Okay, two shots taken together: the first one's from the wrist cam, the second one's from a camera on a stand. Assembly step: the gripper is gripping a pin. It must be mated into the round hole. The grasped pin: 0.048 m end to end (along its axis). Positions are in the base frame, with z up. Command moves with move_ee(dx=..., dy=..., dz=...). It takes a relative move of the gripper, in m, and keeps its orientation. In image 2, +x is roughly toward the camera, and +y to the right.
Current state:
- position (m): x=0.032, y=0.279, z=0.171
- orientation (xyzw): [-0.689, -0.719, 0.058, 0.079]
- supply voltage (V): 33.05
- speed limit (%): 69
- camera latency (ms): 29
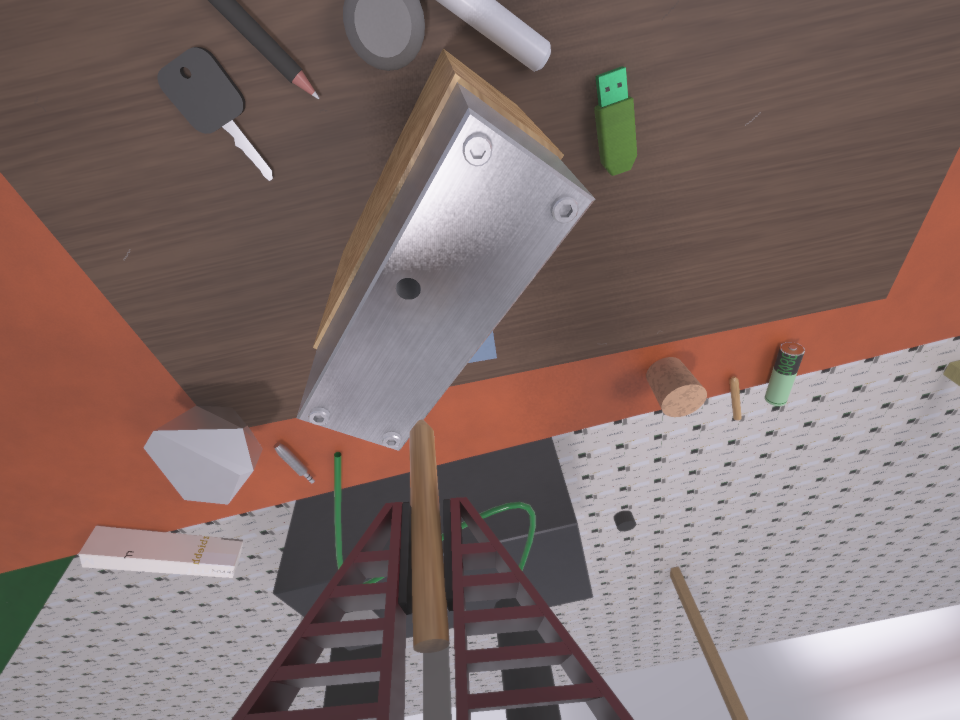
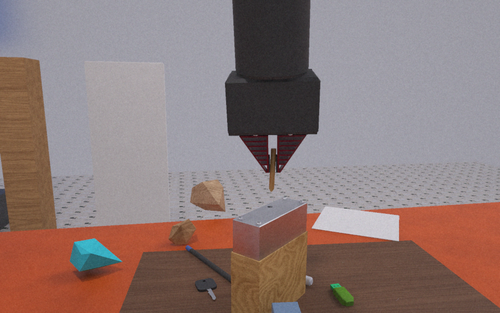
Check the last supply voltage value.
33.05 V
